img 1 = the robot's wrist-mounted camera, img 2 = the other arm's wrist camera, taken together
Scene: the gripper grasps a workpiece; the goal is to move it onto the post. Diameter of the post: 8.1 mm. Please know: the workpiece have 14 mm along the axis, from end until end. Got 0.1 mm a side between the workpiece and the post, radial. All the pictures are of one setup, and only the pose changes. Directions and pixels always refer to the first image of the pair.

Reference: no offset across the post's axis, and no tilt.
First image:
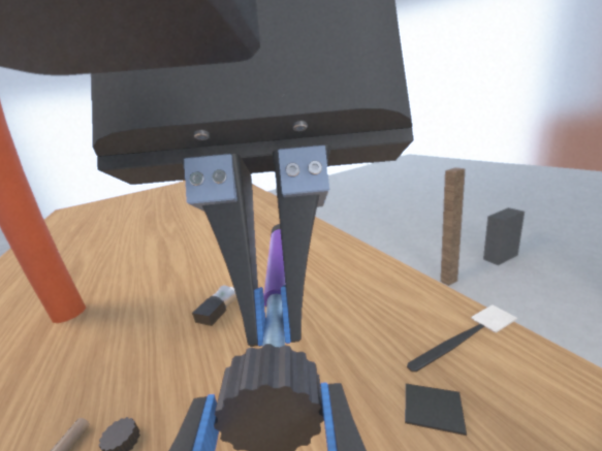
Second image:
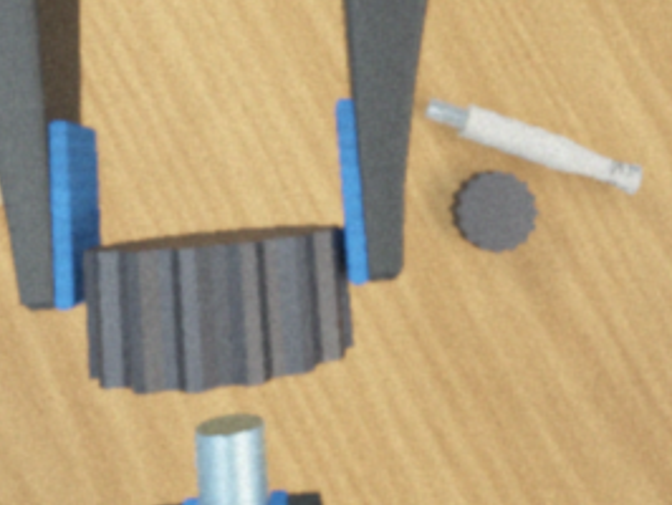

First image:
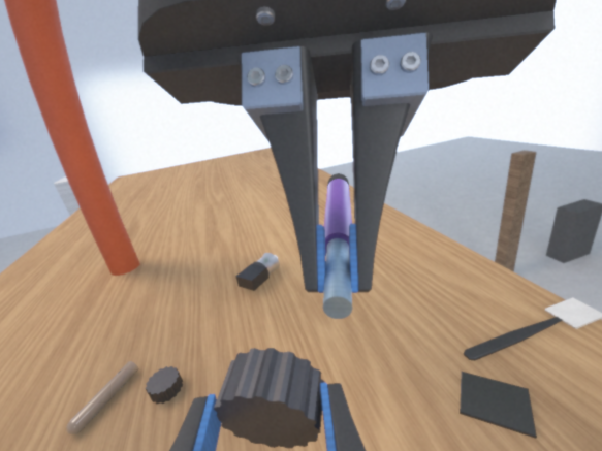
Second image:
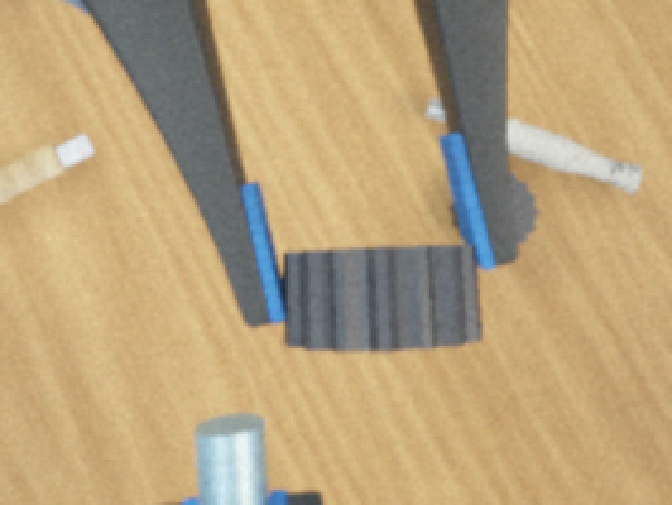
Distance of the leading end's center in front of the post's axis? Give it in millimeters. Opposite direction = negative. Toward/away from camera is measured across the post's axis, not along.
-30
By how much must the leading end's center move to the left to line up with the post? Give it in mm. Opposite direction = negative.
-15

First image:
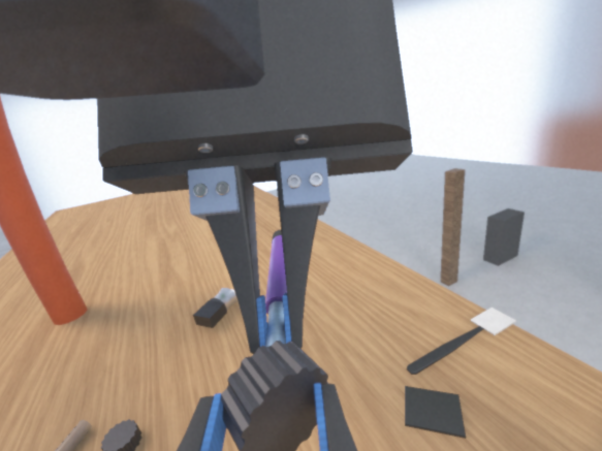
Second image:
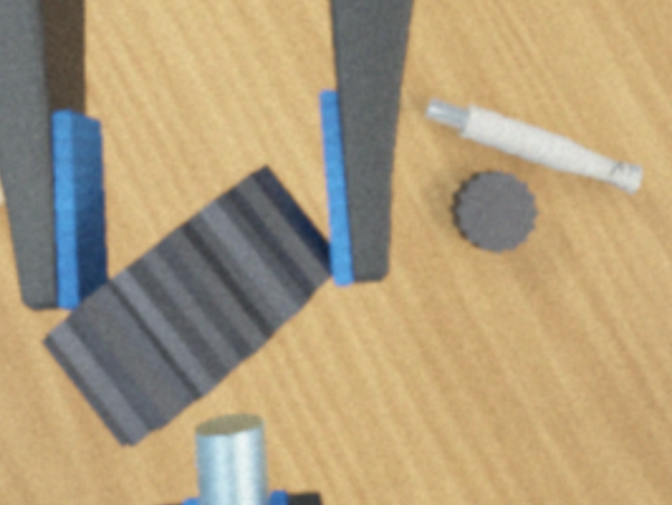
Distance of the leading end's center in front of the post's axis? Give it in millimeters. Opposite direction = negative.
4
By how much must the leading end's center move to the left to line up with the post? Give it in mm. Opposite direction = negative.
-3
